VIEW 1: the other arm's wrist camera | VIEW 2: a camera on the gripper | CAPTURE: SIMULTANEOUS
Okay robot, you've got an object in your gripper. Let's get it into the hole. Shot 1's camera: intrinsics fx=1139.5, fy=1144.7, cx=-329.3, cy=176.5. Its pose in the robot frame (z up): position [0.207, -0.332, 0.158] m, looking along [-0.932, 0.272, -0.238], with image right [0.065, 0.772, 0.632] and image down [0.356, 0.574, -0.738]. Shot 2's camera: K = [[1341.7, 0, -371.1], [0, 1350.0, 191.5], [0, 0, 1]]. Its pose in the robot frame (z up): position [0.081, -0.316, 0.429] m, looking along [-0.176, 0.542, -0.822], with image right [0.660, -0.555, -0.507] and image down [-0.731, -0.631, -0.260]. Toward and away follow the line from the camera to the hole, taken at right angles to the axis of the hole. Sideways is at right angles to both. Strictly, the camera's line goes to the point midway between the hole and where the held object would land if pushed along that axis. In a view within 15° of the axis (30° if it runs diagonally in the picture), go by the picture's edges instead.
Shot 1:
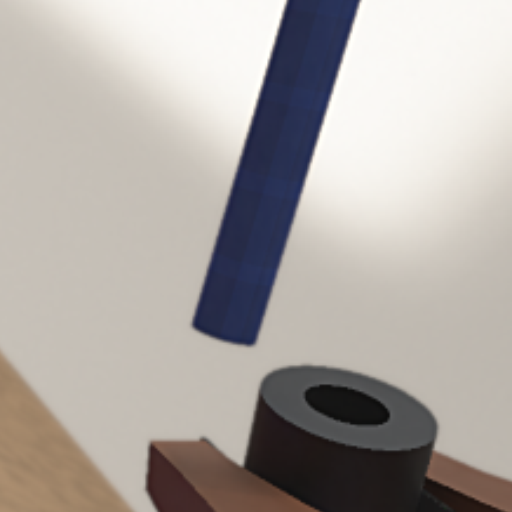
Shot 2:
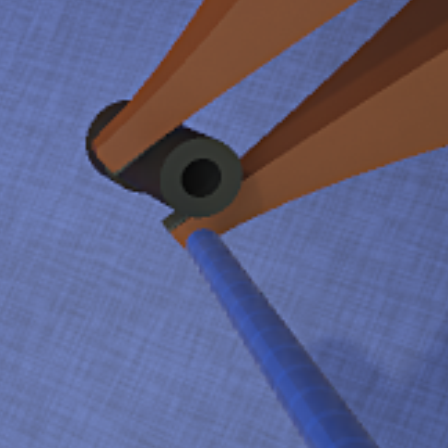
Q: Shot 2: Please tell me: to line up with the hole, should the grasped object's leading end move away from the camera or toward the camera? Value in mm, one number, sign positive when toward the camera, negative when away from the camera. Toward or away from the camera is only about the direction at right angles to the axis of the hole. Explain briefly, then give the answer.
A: Shot 2: tip at [204, 245], hole at [201, 178]
Shot 1: tip at [223, 334], hole at [346, 404]
Let g be the gap along the axis, d the offset away from shot 2's camera, and s the offset downward in shot 2
s ≈ 10.9 mm
In shot 2 it looks 6.7 mm out along the axis: 0.4 g + 0.92 d - 0.04 s = 6.7
In shot 1 it looks 3.9 mm out along the axis: 0.89 g - 0.36 d + 0.29 s = 3.9
Solving: g = 3.4 mm, d = 6.3 mm
So: 6.3
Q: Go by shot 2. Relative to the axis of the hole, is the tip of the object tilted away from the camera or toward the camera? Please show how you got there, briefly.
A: If it were straight, the object would be seen about 25° from end-on
It's seen about 14° from end-on
Its rear end leans 25 - 14 = 11° toward the camera, so its tip points away from the camera
So: away
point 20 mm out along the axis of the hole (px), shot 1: [390, 223]
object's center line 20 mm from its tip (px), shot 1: [276, 154]
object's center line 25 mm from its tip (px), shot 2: [223, 274]
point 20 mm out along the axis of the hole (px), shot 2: [242, 199]
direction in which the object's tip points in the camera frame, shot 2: [0.27, -0.17, 0.95]
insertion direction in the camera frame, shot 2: [0.04, -0.20, 0.98]
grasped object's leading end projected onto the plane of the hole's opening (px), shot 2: [197, 241]
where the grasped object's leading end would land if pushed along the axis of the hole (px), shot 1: [217, 361]
